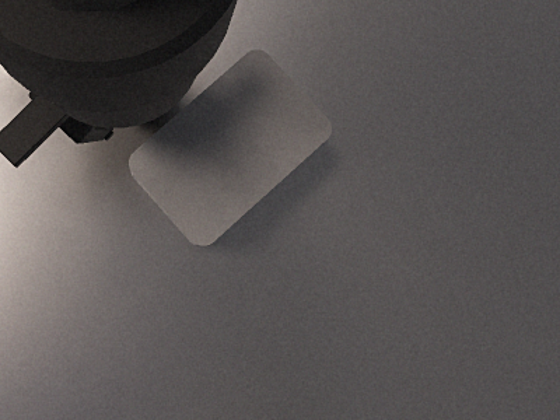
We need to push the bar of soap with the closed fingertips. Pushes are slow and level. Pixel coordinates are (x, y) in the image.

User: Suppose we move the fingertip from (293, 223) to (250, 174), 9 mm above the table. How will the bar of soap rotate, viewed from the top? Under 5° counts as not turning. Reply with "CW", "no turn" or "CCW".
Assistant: no turn
